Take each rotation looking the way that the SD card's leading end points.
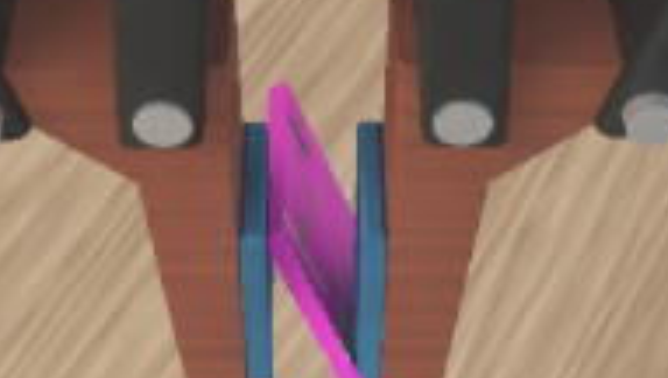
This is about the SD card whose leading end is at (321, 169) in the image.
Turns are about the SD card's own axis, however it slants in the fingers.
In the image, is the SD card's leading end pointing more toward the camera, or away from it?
away
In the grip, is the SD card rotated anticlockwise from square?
yes
